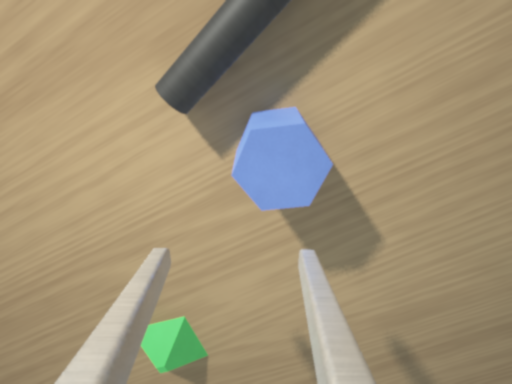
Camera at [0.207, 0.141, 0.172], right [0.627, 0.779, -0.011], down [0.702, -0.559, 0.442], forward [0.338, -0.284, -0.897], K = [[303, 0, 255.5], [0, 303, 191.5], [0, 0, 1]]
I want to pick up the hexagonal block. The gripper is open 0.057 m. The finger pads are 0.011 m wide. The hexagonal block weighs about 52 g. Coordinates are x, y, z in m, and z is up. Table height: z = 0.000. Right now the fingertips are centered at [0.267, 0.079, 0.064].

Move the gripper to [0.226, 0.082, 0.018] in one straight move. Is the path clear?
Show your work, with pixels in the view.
Path of the gripper's tip: [234, 256] to [194, 150]
Height above the table: 0.064 m to 0.018 m
After 0.035 m, a finger hits the hexagonal block at [276, 200].
Answer: No
